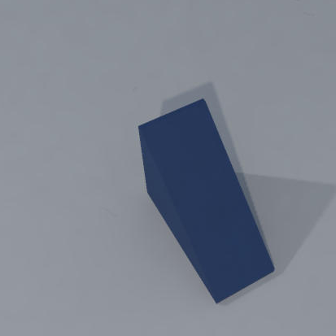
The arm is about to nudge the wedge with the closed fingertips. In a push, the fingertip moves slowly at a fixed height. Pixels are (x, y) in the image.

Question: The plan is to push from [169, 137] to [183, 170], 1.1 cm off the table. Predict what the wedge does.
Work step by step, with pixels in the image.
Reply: In the image, it goes mostly down.
The center of mass is at [197, 195]. Projected to the push's height, it's at [197, 202].
The push's line passes through the center of mass.
Pushing down, through the center of mass, slides it with almost no turn.
Answer: It slides along with almost no turn.
